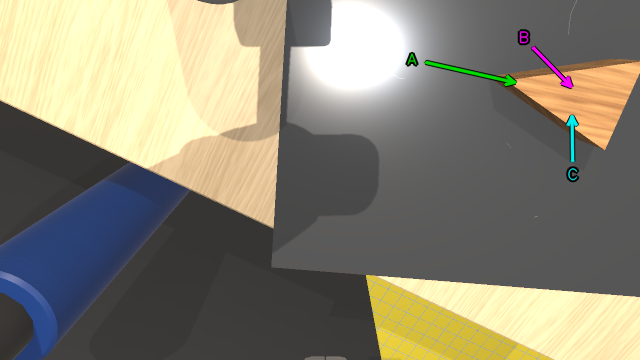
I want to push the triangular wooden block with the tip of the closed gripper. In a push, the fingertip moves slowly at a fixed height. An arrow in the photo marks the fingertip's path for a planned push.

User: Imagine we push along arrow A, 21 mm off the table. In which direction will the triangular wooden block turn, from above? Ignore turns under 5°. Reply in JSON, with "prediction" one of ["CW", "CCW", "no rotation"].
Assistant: {"prediction": "no rotation"}
